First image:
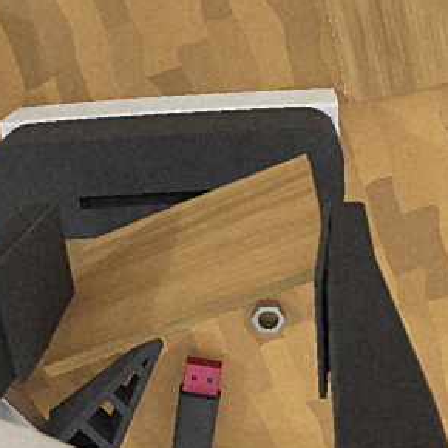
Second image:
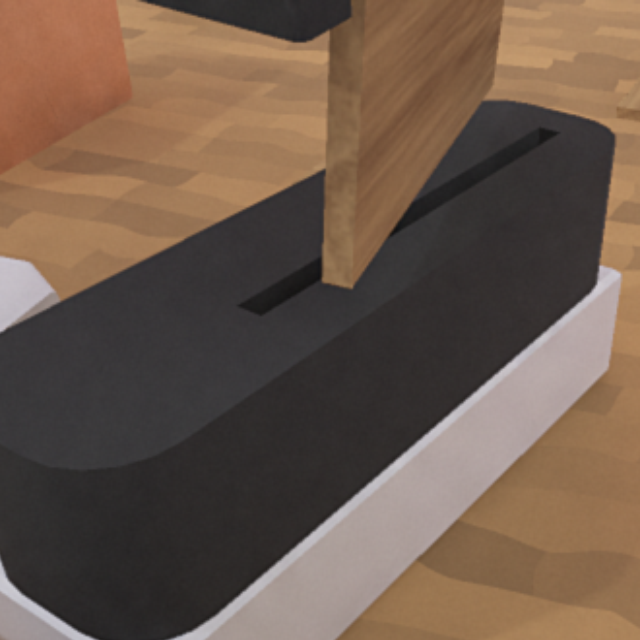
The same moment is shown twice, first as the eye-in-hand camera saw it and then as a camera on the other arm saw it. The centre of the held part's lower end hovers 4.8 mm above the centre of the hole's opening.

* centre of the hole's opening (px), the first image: [195, 196]
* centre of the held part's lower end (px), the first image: [193, 204]
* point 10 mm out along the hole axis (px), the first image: [191, 212]
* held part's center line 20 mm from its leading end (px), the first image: [188, 245]
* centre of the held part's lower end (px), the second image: [424, 165]
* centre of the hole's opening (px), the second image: [424, 205]
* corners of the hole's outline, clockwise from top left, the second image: [236, 306], [539, 127], [560, 132], [261, 316]
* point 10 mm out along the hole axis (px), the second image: [424, 120]
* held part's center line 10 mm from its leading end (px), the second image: [432, 77]
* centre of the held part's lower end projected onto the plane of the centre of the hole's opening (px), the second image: [424, 205]
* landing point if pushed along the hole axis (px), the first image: [195, 196]

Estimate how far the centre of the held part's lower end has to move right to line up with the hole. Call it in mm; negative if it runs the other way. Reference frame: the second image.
0

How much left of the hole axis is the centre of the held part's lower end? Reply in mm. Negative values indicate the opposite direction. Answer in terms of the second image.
0

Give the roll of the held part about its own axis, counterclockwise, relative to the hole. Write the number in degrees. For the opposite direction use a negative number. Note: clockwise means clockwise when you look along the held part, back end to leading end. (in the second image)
+19

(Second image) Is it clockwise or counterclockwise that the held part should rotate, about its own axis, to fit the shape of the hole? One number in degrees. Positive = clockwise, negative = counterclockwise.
+19

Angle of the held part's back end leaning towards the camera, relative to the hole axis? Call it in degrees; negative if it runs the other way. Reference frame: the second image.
+1

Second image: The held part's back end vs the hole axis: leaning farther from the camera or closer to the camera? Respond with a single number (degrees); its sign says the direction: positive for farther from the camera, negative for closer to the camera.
-1

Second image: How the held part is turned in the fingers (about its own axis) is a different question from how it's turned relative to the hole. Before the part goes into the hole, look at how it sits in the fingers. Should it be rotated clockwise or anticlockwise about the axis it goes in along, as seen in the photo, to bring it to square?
It should be rotated clockwise.

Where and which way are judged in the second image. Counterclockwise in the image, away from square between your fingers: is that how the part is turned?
Yes

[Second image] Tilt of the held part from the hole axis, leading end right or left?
left

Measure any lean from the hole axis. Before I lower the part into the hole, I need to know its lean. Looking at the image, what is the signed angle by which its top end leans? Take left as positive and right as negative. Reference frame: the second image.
-5°

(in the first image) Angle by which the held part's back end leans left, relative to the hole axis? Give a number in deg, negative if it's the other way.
-3

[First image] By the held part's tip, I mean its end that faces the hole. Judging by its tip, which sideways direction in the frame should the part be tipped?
Right
